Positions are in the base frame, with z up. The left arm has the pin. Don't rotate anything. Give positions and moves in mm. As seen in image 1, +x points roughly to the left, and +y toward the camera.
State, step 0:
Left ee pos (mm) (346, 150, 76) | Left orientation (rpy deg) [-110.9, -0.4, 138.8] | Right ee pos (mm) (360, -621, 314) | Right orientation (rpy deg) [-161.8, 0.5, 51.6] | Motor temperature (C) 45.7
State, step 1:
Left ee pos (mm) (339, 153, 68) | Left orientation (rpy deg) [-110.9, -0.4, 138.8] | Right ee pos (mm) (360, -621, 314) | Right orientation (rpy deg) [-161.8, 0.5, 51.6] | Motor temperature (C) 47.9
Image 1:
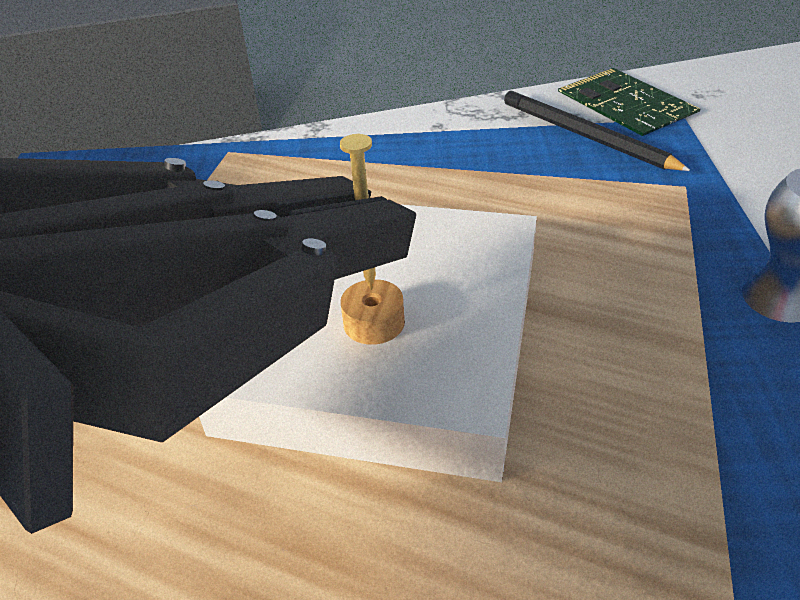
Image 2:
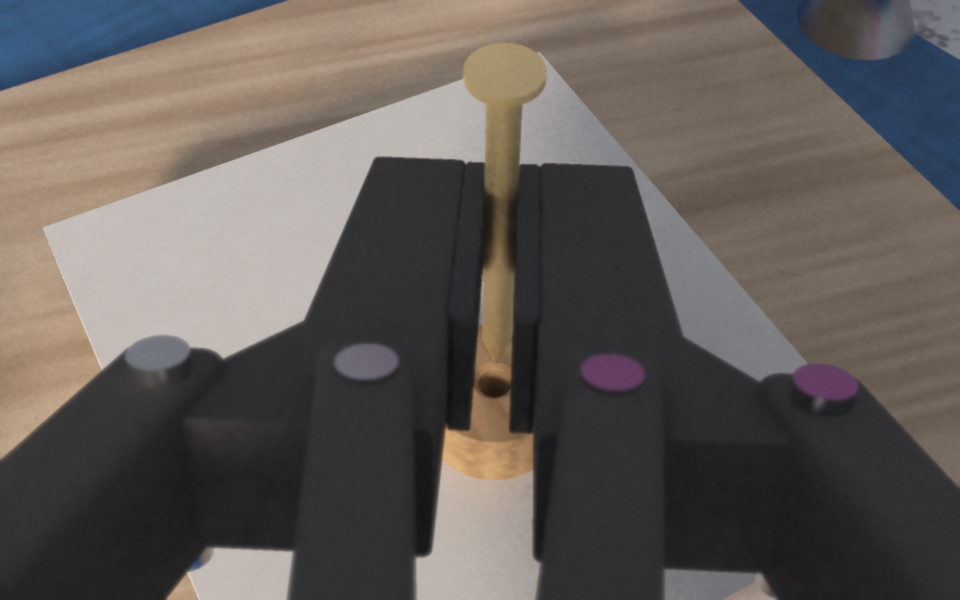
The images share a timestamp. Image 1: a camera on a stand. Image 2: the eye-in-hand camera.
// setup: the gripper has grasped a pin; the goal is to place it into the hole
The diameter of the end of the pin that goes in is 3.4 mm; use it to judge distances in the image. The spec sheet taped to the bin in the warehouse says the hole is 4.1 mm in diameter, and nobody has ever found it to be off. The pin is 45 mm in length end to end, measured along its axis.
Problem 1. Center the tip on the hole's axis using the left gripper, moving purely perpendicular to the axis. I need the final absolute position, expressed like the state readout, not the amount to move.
(339, 153, 68)

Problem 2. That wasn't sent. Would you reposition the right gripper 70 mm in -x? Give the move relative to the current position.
(-70, 0, 0)

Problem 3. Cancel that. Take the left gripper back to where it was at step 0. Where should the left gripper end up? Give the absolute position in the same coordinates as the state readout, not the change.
(346, 150, 76)
